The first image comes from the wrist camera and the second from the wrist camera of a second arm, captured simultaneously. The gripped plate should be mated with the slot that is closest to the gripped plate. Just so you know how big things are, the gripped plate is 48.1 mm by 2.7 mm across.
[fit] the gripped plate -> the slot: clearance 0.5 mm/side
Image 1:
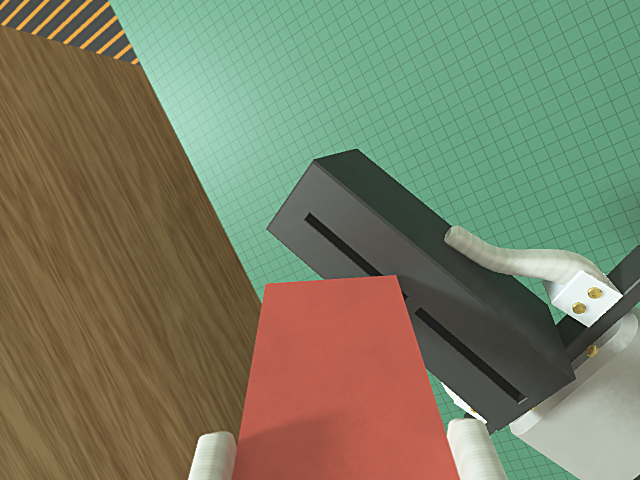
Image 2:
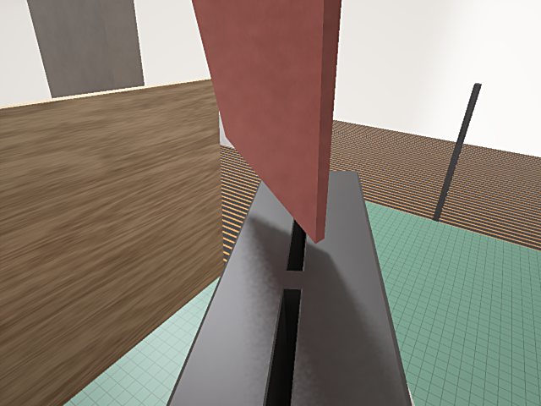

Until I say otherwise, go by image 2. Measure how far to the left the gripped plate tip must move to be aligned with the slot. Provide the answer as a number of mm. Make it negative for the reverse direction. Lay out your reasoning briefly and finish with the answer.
Tip at [268, 181], slot at [301, 216]
Gap along the axis ≈ 10.5 mm
Pushed straight in, it lands at [270, 213]
Its miss has a component of 30.6 px to the left
Scale that way ≈ 3.42 px/mm
Offset = 30.6 / 3.42 = 8.9 mm
=> -8.9
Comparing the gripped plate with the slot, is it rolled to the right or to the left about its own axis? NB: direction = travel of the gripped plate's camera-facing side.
Right
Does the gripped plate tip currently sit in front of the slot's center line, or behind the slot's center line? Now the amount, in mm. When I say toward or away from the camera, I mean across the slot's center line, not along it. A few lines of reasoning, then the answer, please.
Image 2: tip at [268, 181], slot at [301, 216]
Image 1: tip at [330, 281], slot at [355, 257]
Let g be the gap along the axis, d the offset away from image 2's camera, and s the offset to the right in image 2
s ≈ -8.9 mm
In image 2 it looks 10.0 mm out along the axis: 0.87 g + 0.49 d + 0.03 s = 10.0
In image 1 it looks -1.0 mm across the axis (right is positive): -0.99 d - 0.13 s = -1.0
Solving: g = 10.6 mm, d = 2.2 mm
=> Behind, 2.2 mm
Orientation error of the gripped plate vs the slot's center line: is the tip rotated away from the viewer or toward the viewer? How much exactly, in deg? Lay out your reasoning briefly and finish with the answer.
If it were straight, the gripped plate would be seen about 67° from end-on
It's seen about 42° from end-on
Its rear end leans 67 - 42 = 25° toward the viewer, so its tip points away from the viewer
=> Away, 25°
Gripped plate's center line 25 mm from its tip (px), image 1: [333, 328]
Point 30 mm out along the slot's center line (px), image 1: [329, 287]
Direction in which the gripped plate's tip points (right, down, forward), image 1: [-0.02, -0.50, 0.87]
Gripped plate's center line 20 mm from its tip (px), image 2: [260, 124]
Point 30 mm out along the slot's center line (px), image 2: [298, 110]
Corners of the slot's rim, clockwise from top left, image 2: [300, 181], [310, 181], [302, 270], [286, 269]
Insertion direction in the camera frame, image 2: [0.06, 0.89, 0.45]
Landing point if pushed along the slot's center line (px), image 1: [339, 272]
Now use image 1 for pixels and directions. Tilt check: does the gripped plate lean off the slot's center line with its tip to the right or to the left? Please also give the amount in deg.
Left, 21°
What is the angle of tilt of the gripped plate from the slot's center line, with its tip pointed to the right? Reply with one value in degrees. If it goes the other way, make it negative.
-21
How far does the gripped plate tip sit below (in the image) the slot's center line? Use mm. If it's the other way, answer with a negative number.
6.7
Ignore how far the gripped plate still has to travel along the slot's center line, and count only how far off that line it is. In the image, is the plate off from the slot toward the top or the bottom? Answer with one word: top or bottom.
bottom
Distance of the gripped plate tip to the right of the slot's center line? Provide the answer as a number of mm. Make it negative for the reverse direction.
-6.2
